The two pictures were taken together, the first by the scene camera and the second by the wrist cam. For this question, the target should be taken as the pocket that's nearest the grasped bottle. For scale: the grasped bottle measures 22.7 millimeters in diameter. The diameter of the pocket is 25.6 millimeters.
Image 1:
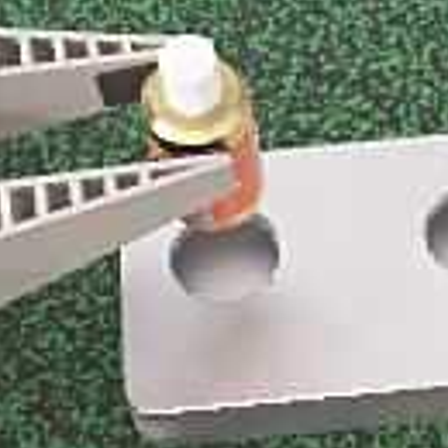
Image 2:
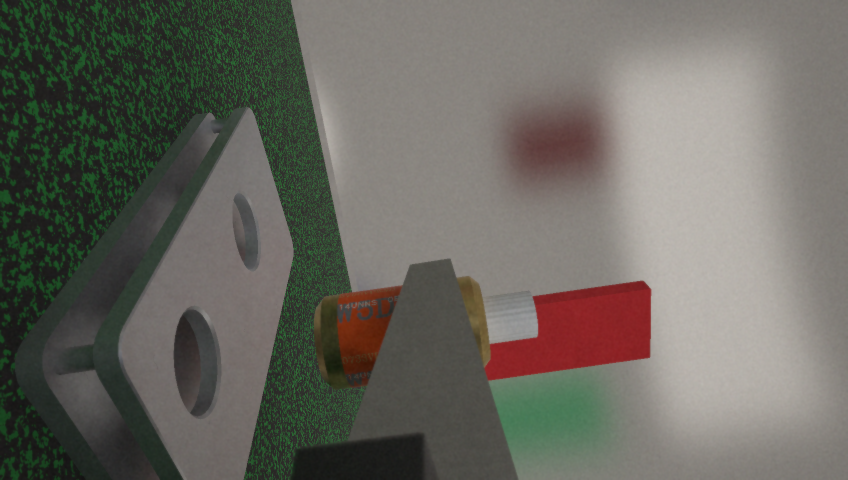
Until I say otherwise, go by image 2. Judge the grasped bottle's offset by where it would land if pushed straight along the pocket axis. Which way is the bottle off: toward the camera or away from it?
Away from the camera, 1.4 mm.
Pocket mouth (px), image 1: (224,253)
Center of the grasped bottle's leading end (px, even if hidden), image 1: (215,190)
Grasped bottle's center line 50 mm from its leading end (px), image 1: (187,63)
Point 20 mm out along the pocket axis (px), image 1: (215,210)
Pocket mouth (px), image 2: (199,361)
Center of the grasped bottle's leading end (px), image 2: (323,343)
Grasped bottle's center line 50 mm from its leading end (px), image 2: (526,314)
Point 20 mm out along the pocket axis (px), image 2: (280,349)
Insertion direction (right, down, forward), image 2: [-0.99, 0.14, 0.01]
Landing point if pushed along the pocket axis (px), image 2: (201,360)
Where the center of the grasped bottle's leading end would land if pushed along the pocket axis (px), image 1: (229,256)
